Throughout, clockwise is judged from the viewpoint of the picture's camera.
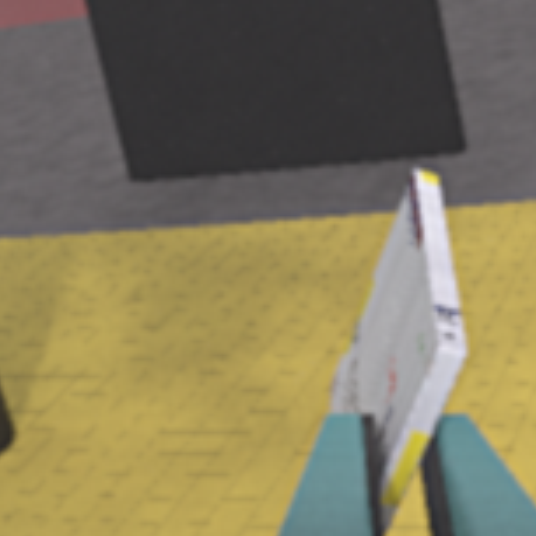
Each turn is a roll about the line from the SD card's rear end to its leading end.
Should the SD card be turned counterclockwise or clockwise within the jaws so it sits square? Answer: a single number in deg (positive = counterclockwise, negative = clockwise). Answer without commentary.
+18
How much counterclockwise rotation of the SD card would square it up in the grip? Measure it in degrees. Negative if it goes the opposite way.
+18
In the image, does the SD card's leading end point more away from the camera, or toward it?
away
